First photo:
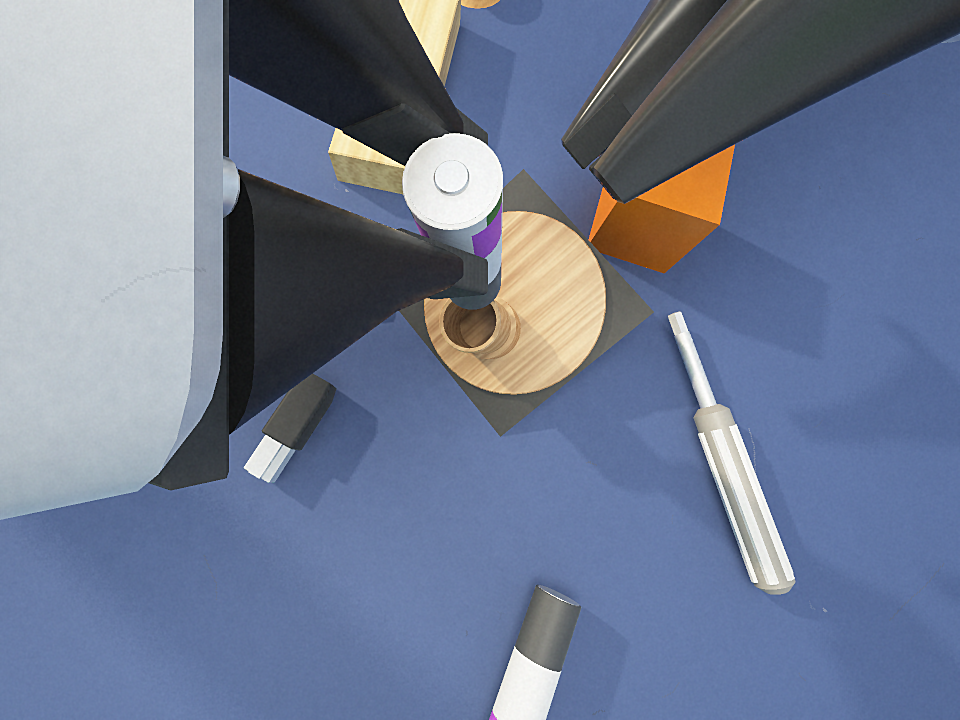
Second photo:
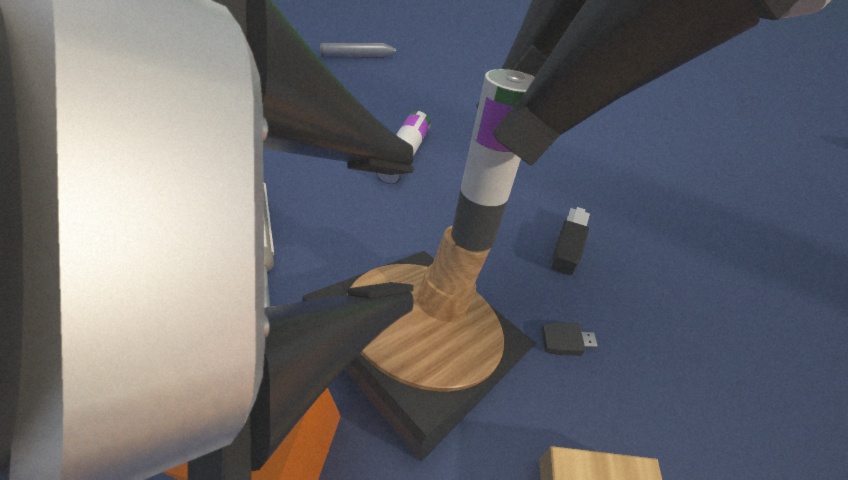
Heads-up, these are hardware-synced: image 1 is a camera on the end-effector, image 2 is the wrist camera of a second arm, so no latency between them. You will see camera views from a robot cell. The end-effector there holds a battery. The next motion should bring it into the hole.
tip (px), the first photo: [472, 282]
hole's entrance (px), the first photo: [469, 320]
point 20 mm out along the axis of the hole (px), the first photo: [454, 315]
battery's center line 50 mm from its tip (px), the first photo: [459, 215]
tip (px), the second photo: [472, 237]
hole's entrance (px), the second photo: [467, 238]
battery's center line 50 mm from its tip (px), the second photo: [502, 124]
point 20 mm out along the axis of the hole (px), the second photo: [483, 200]
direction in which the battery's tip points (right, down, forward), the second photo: [-0.12, 0.75, 0.65]
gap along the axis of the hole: 9 mm
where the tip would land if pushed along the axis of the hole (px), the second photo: [465, 253]
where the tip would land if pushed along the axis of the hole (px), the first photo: [478, 286]
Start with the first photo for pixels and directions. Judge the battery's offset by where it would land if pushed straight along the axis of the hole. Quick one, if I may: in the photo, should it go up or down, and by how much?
Down, 12 mm
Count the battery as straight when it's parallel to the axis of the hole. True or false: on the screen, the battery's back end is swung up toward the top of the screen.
True
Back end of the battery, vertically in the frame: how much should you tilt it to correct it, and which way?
6°, down
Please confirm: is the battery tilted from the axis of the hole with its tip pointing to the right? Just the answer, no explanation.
no
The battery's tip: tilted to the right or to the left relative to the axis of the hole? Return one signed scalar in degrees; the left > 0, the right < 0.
9
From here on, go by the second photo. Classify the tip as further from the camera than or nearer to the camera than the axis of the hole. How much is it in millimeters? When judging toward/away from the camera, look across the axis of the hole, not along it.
nearer, 12 mm
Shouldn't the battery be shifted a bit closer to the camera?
No
